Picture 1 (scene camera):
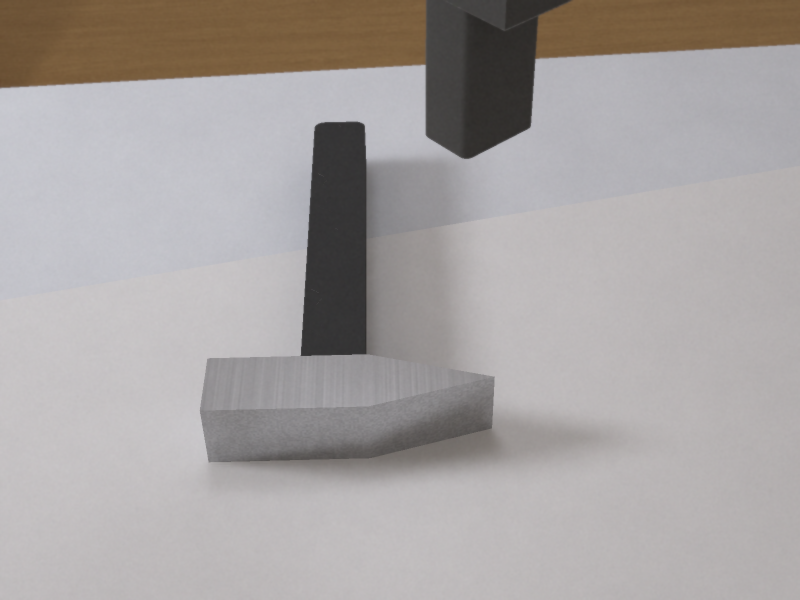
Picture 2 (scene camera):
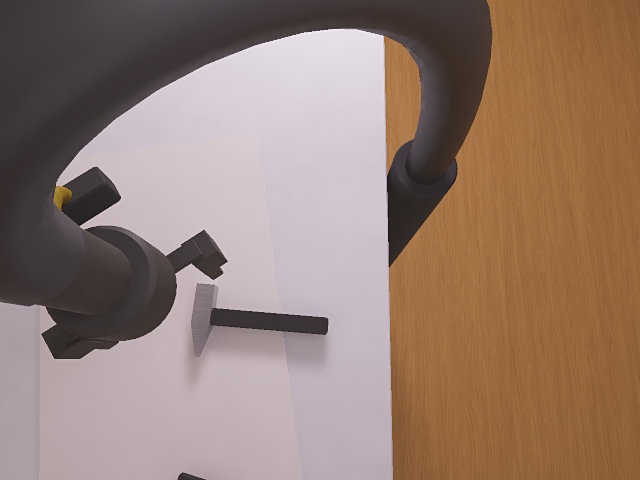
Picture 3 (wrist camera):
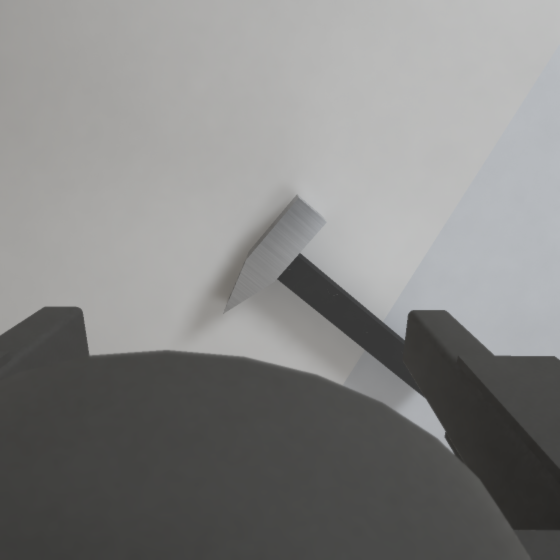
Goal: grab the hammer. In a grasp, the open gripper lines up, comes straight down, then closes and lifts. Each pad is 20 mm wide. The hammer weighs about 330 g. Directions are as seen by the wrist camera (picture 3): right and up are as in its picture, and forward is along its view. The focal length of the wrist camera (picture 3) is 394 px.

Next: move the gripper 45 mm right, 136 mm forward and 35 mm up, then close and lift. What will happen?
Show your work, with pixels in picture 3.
Open fingertips: (251, 255) and (407, 257)
Their height above the table: 8 mm
Way in: a finger hits the hammer at (248, 274).
Answer: A finger hits the hammer on the way in.

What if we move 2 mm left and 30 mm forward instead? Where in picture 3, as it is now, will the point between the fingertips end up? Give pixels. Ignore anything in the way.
(248, 325)

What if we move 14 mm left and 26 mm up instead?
(204, 259)

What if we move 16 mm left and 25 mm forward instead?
(211, 326)

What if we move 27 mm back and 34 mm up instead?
(237, 219)

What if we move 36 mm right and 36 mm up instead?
(355, 229)

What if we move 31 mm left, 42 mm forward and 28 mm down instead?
(183, 387)

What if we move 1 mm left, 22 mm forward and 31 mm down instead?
(247, 405)

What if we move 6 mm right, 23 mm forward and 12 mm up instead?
(265, 296)
